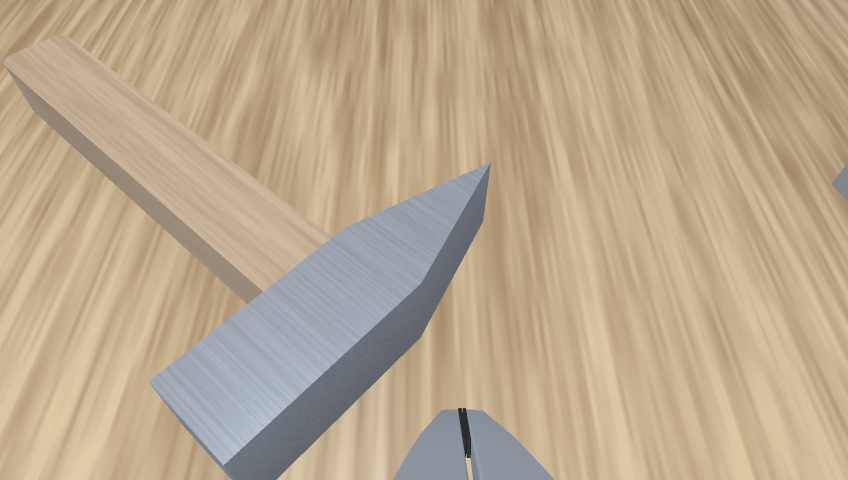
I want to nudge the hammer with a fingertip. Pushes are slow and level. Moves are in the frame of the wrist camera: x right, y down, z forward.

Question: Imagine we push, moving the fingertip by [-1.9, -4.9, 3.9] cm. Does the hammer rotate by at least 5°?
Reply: Yes.

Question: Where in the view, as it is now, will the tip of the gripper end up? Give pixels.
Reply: [393, 220]

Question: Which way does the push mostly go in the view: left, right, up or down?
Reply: up

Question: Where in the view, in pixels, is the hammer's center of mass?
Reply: [318, 307]
